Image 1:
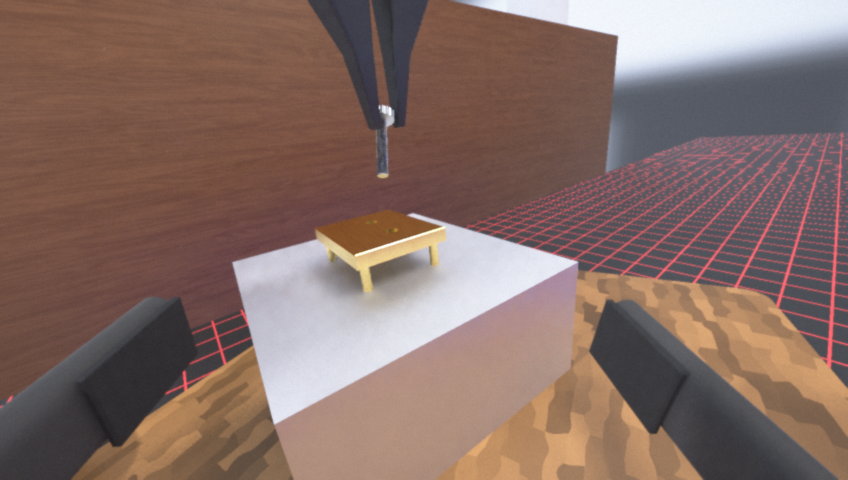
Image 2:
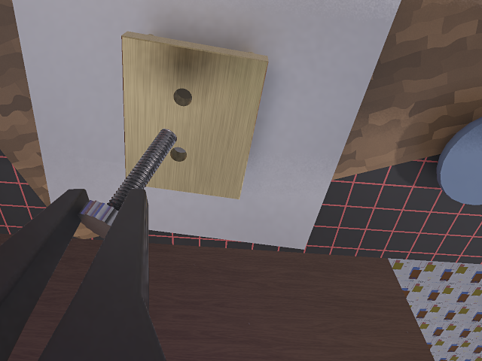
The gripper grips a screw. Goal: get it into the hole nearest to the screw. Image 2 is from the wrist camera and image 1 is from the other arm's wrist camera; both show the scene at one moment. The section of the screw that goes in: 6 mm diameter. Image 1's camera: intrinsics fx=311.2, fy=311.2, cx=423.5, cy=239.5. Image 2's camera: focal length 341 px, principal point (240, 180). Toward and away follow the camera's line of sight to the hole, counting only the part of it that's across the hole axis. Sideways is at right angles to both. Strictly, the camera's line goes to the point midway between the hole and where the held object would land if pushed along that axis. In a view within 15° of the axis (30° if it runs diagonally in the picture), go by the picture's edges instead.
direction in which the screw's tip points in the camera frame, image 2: [0.37, -0.76, 0.53]
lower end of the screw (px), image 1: (382, 175)
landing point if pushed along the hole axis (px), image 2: (183, 99)
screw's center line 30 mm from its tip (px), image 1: (381, 122)
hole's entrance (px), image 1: (391, 230)
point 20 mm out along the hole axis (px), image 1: (386, 194)
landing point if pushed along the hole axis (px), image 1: (390, 230)

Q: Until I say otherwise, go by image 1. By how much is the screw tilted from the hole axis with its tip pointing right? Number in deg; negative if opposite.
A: -6.2

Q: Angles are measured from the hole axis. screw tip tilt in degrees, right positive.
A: -6.2

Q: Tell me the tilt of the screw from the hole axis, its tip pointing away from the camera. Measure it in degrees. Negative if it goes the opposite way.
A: -28.5

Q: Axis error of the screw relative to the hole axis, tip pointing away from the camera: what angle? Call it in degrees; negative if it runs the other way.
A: -28.5
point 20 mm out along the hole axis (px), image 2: (173, 119)

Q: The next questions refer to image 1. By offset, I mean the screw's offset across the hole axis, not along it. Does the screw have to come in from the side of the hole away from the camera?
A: Yes
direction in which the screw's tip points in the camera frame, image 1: [0.05, 0.99, -0.16]
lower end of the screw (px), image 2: (169, 135)
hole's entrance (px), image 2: (182, 97)

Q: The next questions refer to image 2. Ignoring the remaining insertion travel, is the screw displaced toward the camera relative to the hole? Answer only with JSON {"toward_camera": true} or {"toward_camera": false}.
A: {"toward_camera": false}

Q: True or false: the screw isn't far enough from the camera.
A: False
